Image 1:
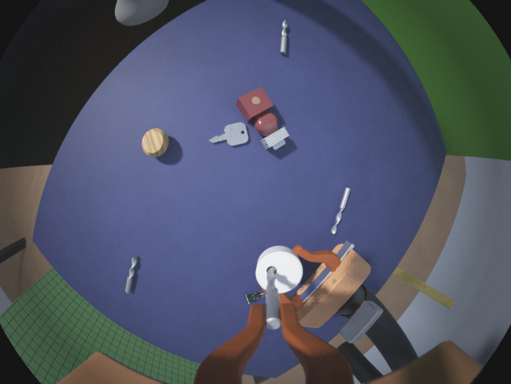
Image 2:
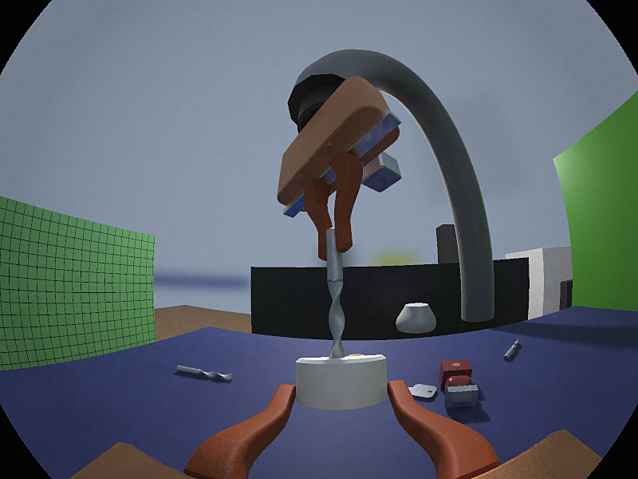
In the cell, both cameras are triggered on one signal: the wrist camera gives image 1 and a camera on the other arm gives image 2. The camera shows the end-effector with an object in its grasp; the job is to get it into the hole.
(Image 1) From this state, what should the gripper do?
It's lined up and straight, so guide it straight in.
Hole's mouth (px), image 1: (271, 270)
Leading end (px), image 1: (271, 270)
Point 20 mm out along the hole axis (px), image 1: (272, 281)
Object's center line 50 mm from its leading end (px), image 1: (272, 304)
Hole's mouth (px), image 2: (337, 357)
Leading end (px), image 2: (337, 357)
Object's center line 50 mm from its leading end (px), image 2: (334, 261)
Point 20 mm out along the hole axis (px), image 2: (336, 317)
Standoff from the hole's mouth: 0.2 mm
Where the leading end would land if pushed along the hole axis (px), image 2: (337, 357)
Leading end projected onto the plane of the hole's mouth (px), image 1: (271, 270)
